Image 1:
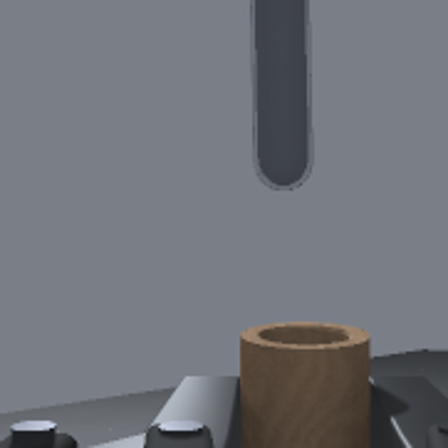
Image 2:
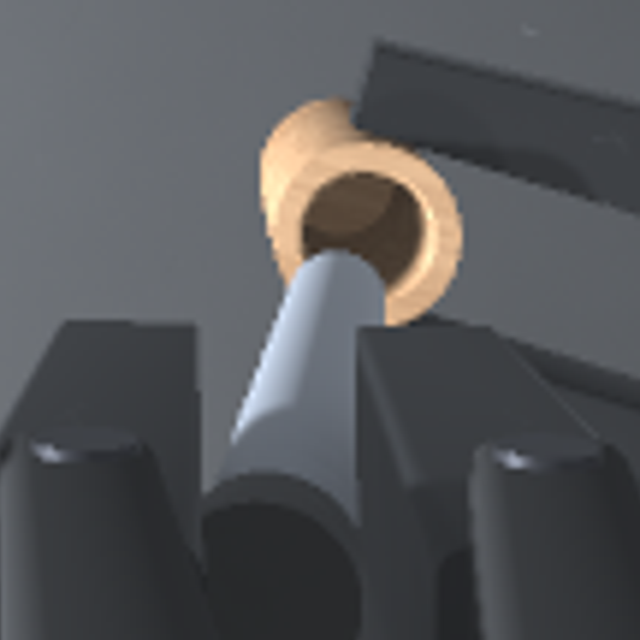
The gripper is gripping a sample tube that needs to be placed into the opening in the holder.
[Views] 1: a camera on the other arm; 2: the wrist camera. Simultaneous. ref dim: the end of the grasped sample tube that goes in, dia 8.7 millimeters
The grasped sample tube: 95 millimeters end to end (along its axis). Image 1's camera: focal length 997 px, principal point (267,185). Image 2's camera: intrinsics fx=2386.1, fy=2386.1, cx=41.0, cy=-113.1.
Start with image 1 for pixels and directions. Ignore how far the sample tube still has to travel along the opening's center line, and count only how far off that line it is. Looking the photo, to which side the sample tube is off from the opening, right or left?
Left
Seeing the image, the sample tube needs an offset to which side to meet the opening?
The right
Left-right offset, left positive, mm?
3.1 mm
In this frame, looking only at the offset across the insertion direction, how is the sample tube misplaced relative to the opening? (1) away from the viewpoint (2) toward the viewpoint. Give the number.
1
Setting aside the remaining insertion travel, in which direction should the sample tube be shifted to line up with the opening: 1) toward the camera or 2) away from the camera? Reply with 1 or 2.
1
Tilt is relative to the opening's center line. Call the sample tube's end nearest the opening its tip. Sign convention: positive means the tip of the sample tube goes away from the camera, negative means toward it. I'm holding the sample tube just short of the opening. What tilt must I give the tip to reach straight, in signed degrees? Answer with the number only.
6
